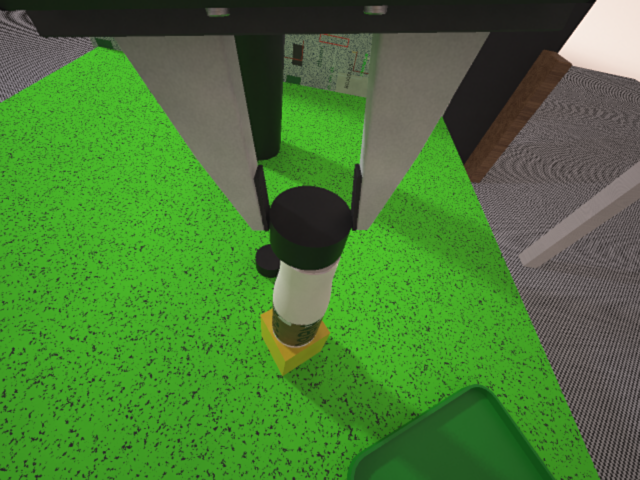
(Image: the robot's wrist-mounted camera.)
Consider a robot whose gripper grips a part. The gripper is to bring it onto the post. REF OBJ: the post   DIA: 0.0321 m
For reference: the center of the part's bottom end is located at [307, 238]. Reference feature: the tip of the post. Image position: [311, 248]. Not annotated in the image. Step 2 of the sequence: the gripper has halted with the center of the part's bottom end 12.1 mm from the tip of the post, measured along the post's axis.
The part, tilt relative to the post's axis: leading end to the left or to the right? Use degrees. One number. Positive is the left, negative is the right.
0

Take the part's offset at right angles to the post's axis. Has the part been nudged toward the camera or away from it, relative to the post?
Toward it

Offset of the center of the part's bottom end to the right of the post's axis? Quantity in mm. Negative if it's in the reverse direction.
-3

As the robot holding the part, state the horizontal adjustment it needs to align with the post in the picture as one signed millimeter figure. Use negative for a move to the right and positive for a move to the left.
-3 mm

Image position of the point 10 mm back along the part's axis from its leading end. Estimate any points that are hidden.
[309, 225]

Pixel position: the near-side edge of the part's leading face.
[300, 270]

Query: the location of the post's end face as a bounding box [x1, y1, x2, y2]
[282, 226, 340, 273]

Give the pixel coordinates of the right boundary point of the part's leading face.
[344, 245]

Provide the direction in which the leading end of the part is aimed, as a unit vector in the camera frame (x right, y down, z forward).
[-0.14, 0.61, 0.78]

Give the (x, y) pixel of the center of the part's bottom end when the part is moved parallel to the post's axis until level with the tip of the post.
[304, 252]

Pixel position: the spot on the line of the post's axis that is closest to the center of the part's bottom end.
[315, 233]
